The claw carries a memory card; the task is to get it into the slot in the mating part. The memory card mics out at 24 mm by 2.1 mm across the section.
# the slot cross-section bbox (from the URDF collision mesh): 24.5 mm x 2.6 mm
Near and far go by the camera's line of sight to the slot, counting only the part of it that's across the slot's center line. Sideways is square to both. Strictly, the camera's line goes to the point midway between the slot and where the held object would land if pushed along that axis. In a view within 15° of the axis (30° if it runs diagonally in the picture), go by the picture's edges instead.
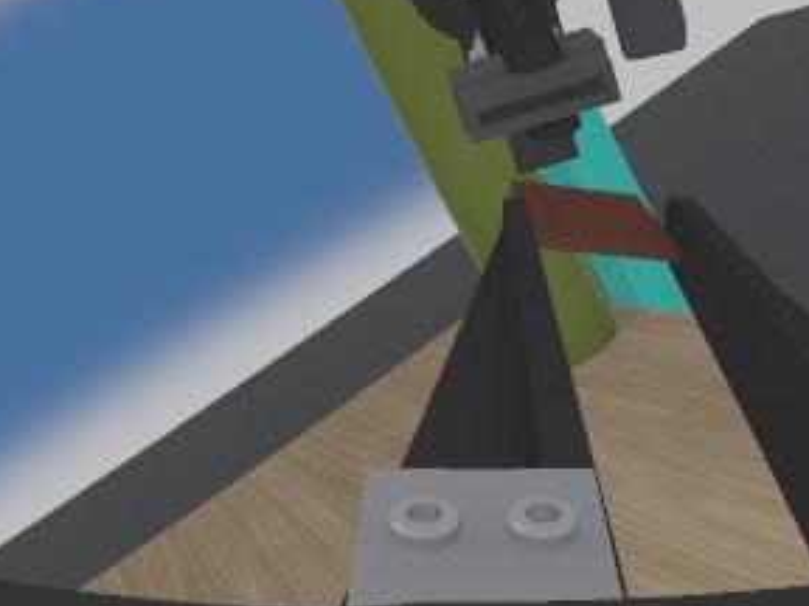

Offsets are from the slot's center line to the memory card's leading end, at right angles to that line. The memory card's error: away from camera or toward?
Away from the camera.
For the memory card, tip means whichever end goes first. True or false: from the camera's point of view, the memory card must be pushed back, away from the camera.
False
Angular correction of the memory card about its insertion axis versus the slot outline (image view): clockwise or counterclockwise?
counterclockwise
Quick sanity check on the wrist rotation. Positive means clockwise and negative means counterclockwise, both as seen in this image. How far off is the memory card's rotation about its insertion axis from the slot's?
25°
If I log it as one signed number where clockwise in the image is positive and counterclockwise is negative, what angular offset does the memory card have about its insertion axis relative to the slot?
25°
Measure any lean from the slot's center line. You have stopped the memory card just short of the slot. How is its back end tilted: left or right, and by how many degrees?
Right, 2°
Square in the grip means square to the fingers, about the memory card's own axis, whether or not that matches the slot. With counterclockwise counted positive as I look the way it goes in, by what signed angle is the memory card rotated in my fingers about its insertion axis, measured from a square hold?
-8°
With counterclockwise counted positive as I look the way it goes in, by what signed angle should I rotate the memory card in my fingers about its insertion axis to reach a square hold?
8°
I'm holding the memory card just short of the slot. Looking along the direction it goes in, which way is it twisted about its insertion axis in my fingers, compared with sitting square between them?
Clockwise
